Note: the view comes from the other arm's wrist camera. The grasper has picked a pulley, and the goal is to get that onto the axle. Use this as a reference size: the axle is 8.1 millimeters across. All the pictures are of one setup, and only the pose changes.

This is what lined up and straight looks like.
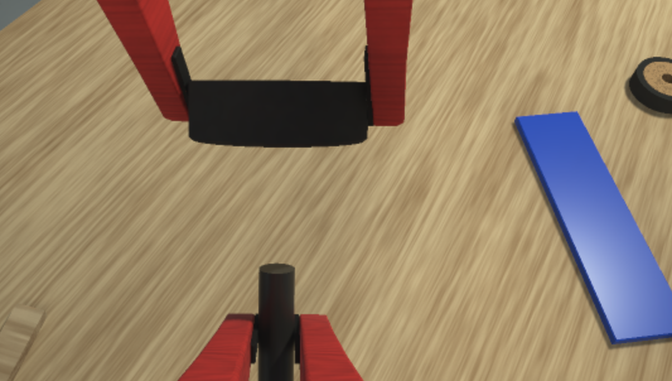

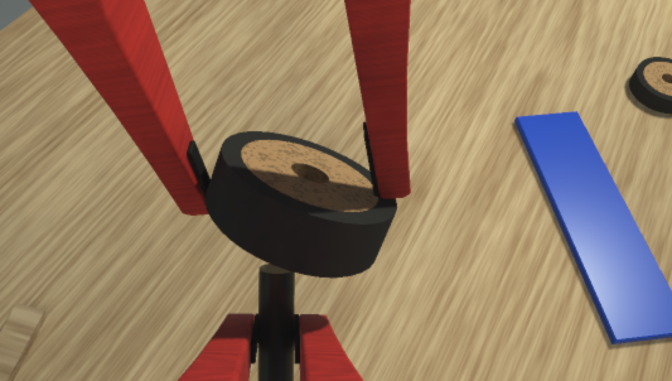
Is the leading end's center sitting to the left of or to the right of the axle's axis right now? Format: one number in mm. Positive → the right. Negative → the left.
3.0

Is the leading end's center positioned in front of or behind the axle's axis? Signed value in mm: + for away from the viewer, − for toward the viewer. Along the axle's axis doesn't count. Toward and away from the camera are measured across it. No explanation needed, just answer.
-2.4
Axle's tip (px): (276, 268)
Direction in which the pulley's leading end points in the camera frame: [-0.32, 0.90, 0.29]

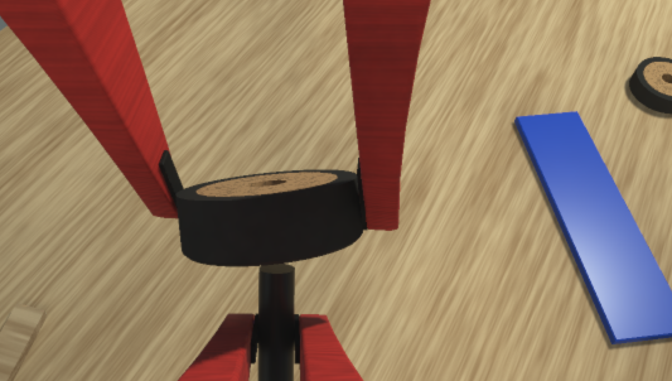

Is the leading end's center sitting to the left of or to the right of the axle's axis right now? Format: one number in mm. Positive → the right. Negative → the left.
-0.9

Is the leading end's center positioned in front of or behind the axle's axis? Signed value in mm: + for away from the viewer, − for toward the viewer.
-3.1
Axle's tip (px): (276, 268)
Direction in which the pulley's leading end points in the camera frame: [0.10, 0.99, 0.03]

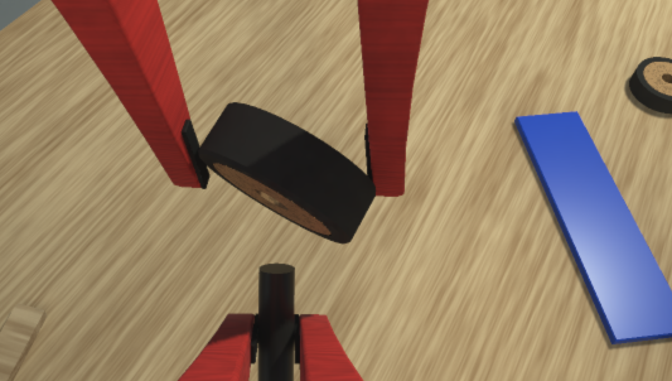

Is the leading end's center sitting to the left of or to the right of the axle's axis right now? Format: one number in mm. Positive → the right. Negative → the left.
-1.4

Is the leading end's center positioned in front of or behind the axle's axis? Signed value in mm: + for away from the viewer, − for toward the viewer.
0.3
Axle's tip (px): (276, 268)
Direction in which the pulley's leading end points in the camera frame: [-0.50, 0.83, -0.25]

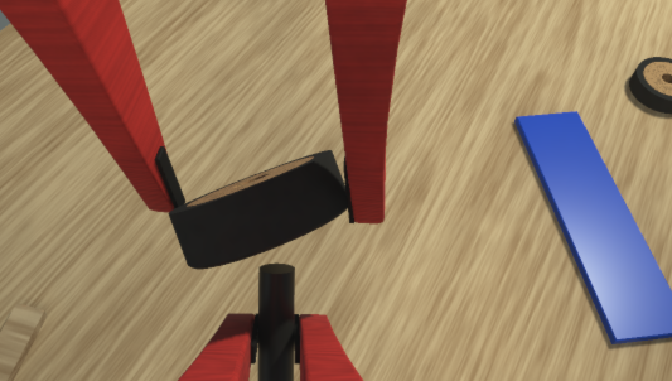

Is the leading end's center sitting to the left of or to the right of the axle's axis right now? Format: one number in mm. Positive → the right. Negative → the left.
-1.4

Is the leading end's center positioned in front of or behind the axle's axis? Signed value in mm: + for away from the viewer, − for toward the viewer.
2.7
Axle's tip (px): (276, 268)
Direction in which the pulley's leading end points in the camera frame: [0.35, 0.93, -0.02]

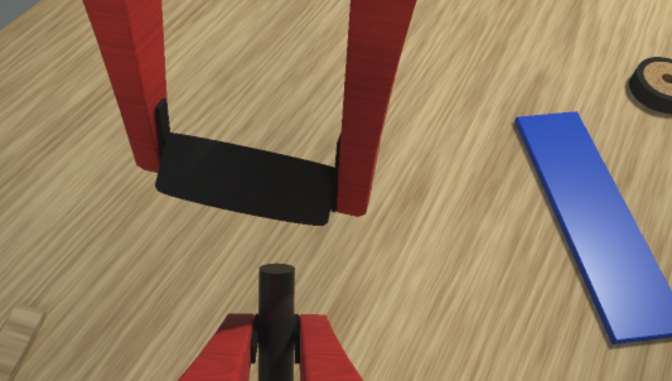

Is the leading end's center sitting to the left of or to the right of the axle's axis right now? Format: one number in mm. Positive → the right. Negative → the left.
-8.1

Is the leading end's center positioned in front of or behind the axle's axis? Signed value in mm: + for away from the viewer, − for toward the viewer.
1.4
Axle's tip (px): (276, 268)
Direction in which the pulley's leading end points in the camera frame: [-0.21, 0.97, -0.10]

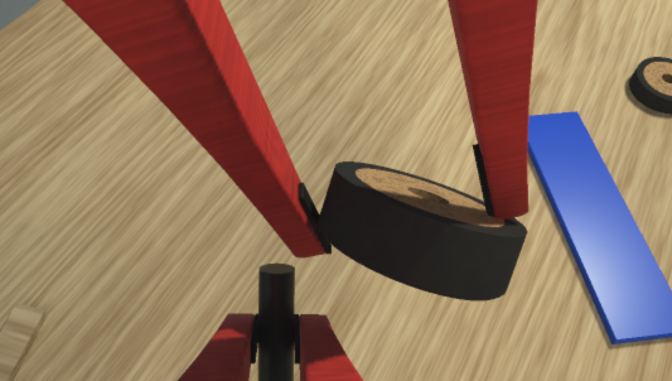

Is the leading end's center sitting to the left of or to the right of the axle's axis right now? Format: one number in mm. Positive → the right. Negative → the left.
27.9

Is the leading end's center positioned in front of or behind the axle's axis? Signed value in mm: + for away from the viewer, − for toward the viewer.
-9.6
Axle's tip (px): (276, 268)
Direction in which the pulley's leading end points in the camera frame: [-0.29, 0.95, 0.12]

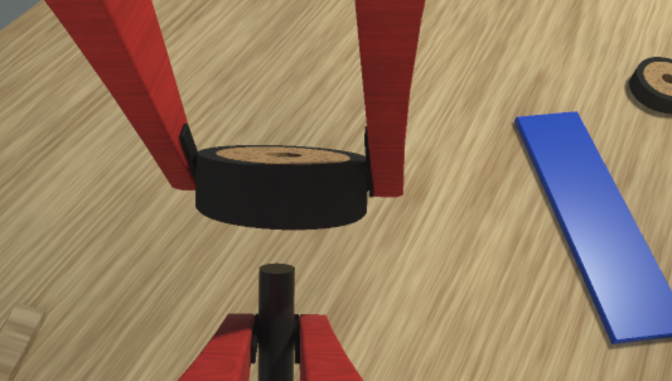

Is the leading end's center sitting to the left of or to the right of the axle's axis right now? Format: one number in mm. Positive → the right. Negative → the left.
0.8

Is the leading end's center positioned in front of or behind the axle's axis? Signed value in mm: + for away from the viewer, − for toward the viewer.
5.4
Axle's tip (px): (276, 268)
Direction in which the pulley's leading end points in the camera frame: [-0.04, 1.00, 0.06]
